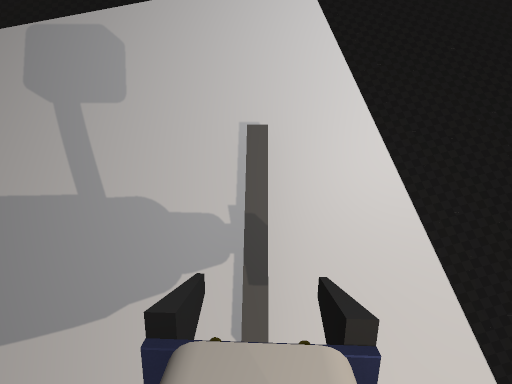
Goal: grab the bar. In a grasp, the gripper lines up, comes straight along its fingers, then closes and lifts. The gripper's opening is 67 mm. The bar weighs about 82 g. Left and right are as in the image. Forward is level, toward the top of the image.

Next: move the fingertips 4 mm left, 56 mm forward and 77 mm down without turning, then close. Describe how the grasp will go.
It's held firmly, and lifts cleanly.

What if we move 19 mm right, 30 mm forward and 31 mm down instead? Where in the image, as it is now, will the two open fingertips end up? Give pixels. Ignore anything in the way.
(240, 242) and (333, 245)

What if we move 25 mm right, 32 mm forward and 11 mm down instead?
(248, 233) and (349, 236)

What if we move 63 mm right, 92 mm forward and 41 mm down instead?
(296, 171) and (378, 172)

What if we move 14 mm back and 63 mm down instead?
(217, 308) and (304, 311)

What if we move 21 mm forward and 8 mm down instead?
(208, 249) and (313, 252)

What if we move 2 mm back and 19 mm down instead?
(209, 288) and (313, 291)

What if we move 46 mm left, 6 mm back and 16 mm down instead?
(137, 295) and (241, 298)
